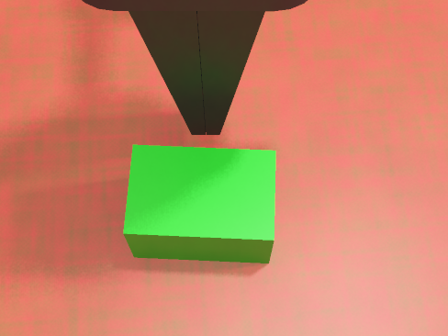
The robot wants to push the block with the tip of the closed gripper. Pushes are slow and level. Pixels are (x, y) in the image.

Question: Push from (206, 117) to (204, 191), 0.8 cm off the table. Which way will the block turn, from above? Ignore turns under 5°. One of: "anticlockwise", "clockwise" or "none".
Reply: none

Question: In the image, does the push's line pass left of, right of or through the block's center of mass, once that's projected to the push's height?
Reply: Through it

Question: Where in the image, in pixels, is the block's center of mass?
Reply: (202, 205)

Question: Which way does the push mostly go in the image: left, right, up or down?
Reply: down
